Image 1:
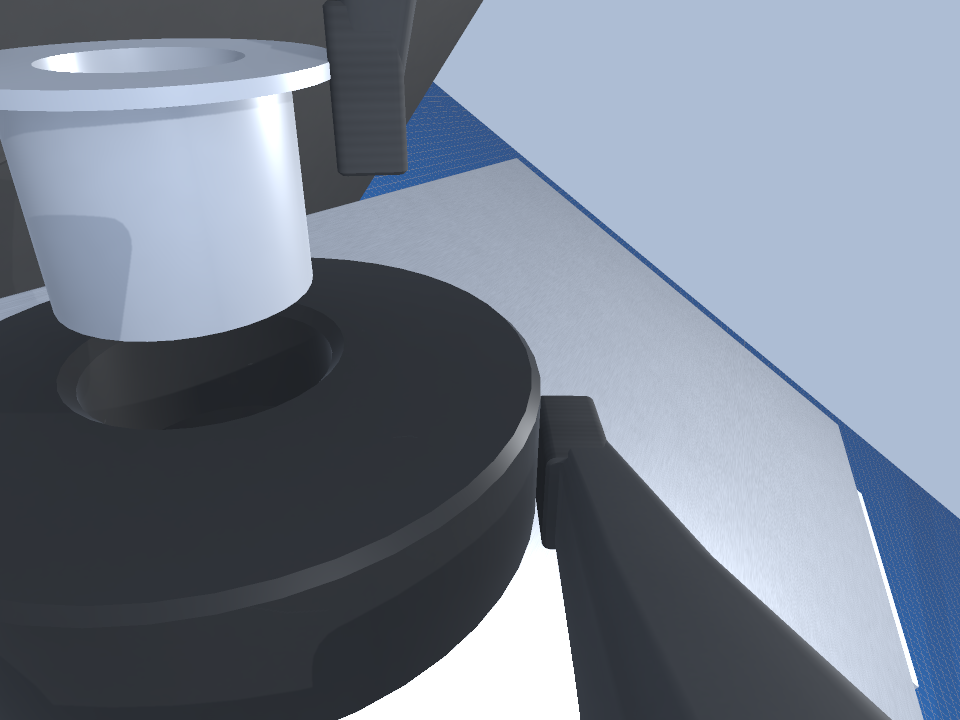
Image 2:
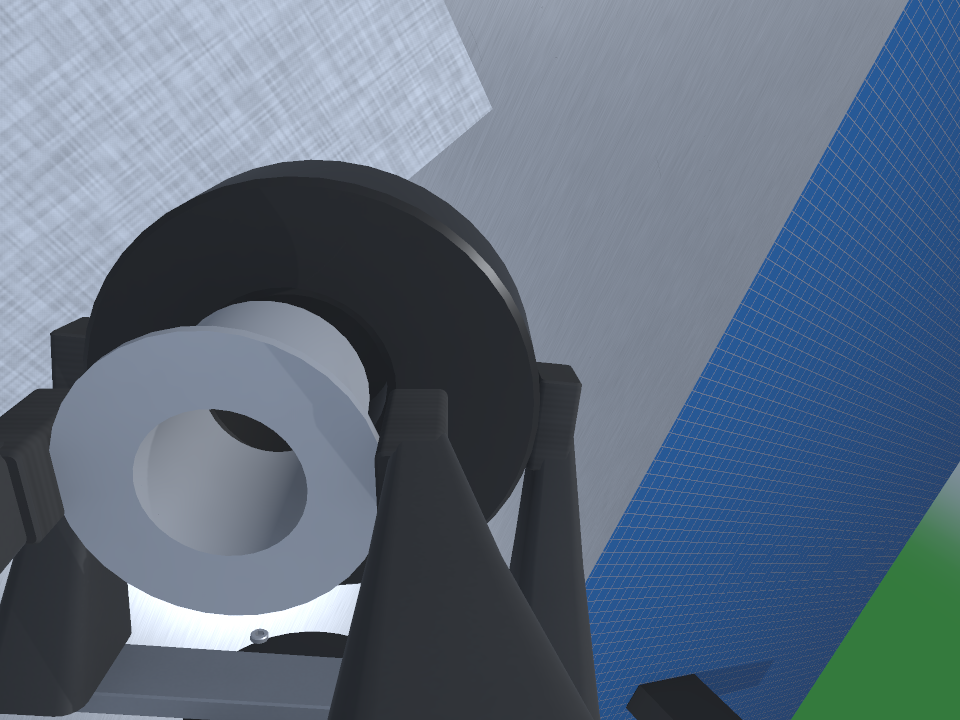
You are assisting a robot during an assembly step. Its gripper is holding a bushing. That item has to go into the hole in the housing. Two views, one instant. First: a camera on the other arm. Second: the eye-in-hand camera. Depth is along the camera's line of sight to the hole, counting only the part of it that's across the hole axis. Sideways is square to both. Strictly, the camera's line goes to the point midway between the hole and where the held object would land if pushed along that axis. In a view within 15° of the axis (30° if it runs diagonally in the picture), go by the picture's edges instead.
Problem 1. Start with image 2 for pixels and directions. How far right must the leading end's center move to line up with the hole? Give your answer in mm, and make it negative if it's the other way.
2.9
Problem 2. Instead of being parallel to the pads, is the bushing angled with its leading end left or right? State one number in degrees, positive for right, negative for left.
-0.1
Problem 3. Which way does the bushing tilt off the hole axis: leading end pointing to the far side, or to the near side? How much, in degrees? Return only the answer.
0.0°
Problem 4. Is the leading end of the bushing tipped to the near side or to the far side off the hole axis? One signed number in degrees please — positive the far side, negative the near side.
0.0
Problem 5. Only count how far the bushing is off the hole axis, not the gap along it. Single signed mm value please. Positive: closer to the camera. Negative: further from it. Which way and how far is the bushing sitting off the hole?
1.9
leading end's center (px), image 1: (189, 285)
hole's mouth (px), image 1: (207, 353)
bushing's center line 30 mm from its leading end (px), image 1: (145, 69)
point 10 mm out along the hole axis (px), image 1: (195, 292)
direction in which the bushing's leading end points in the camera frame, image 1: [0.00, 0.87, 0.49]
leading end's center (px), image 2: (272, 392)
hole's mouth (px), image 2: (293, 385)
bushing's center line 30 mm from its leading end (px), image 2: (223, 480)
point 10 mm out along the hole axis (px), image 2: (282, 408)
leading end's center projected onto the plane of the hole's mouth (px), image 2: (284, 371)
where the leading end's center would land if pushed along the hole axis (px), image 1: (201, 344)
